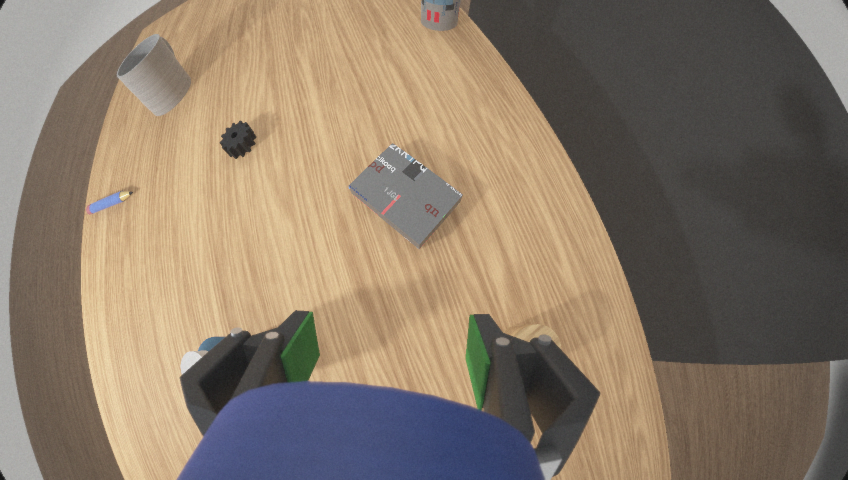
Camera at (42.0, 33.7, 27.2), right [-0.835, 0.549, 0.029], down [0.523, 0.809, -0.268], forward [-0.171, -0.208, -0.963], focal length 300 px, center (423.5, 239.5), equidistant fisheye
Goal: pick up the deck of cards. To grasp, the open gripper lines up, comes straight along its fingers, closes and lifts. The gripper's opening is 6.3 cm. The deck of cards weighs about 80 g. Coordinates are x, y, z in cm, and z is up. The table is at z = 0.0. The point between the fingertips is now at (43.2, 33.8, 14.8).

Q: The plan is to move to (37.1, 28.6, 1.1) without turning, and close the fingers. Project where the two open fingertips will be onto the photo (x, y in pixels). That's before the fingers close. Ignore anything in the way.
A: (394, 242) and (464, 243)

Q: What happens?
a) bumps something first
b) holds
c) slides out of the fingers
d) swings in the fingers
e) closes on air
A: c

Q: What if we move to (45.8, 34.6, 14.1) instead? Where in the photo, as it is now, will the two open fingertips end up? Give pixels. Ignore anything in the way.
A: (286, 375) and (425, 384)

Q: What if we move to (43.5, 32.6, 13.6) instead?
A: (308, 314) and (444, 318)

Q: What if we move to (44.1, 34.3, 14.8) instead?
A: (307, 355) and (457, 360)

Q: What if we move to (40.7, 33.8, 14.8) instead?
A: (367, 303) and (515, 302)

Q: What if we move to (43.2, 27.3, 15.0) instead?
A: (256, 213) and (384, 211)

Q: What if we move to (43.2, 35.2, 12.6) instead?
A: (345, 357) and (475, 358)

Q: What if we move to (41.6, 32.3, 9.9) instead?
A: (352, 294) and (461, 295)

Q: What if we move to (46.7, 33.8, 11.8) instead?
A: (283, 362) and (400, 371)
